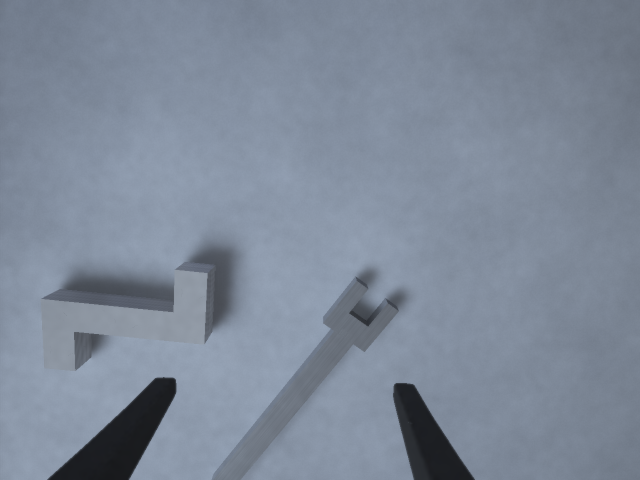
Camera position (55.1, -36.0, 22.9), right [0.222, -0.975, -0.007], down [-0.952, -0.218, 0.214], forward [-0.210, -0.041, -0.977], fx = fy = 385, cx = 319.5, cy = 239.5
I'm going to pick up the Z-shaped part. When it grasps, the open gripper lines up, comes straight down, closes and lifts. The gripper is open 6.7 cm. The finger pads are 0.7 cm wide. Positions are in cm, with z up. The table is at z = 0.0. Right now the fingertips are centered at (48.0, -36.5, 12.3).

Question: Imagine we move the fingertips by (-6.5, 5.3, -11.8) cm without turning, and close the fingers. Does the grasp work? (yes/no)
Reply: no

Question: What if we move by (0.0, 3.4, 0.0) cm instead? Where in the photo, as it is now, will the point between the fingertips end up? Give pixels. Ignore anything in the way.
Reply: (174, 365)

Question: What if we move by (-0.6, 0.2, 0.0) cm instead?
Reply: (273, 403)

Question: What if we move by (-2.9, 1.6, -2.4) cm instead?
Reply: (236, 408)
